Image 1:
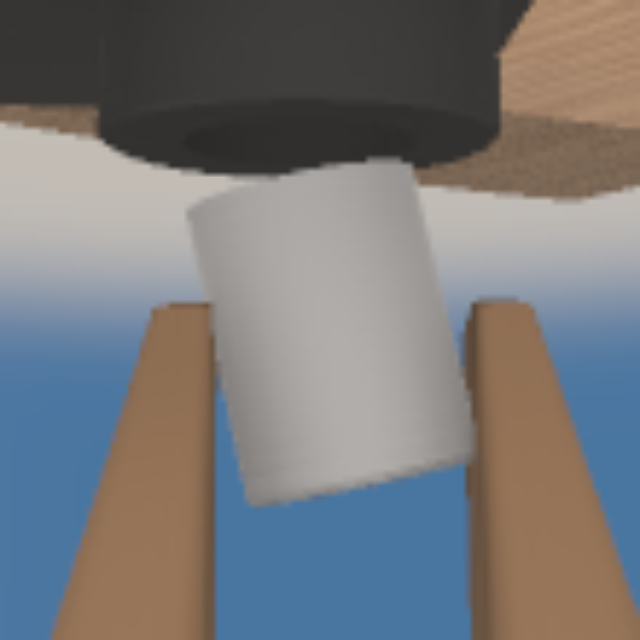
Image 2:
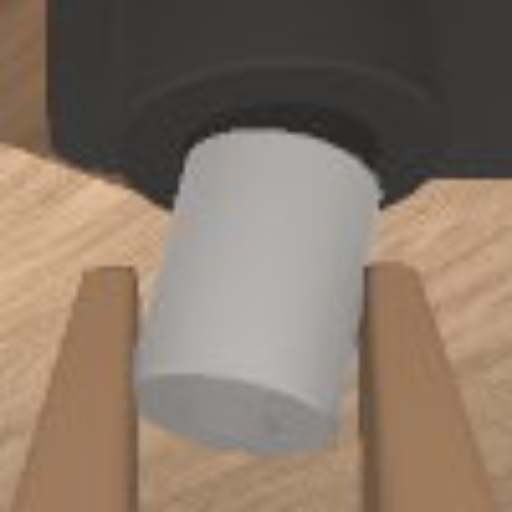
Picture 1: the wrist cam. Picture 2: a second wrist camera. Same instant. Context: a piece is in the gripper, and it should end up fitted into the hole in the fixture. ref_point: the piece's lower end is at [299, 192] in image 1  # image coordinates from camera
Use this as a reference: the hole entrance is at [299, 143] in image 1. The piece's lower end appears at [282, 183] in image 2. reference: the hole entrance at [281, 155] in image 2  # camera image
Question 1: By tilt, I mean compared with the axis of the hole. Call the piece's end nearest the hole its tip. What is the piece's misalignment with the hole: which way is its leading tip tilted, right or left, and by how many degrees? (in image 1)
Left, 12 degrees
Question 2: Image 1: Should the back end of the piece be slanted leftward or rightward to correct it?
It should be slanted leftward.
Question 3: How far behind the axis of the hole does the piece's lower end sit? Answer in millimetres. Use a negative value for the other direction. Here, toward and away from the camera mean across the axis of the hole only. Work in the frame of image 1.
1.0
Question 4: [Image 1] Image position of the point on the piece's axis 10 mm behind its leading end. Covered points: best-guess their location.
[332, 340]
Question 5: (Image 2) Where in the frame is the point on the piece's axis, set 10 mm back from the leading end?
[257, 298]
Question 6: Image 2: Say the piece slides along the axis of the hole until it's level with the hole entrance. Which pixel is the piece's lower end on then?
[281, 148]
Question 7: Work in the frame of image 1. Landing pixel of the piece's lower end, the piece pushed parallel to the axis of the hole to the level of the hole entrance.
[299, 146]
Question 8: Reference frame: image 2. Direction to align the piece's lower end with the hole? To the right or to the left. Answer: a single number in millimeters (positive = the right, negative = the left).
0.0
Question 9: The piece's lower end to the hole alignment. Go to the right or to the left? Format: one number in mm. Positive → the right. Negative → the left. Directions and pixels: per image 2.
0.0
